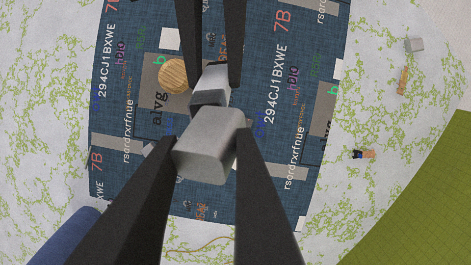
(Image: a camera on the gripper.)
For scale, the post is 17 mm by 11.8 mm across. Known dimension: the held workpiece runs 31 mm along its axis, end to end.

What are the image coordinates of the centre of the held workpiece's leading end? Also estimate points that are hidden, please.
(223, 121)

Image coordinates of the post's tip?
(205, 113)

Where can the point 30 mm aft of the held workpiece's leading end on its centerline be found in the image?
(197, 167)

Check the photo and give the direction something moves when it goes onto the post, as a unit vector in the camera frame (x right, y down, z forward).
[0.06, -0.54, 0.84]

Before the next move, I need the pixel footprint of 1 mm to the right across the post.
2.0

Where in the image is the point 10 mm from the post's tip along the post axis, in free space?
(201, 123)

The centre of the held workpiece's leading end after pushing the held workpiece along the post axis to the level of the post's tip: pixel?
(224, 116)

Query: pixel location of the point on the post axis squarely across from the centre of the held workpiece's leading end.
(204, 117)

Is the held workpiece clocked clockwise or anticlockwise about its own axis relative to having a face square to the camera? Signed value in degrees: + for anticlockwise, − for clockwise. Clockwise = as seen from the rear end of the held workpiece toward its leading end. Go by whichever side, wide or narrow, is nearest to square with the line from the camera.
30.4

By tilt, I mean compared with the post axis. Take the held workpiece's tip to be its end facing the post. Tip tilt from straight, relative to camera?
11.6° toward the camera.

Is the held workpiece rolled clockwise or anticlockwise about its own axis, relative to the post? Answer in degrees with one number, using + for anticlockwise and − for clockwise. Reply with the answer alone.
-1.6

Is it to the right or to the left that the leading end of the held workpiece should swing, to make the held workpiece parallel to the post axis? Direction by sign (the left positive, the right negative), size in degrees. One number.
10.9

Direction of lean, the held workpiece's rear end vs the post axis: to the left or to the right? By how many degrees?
left, 10.9°
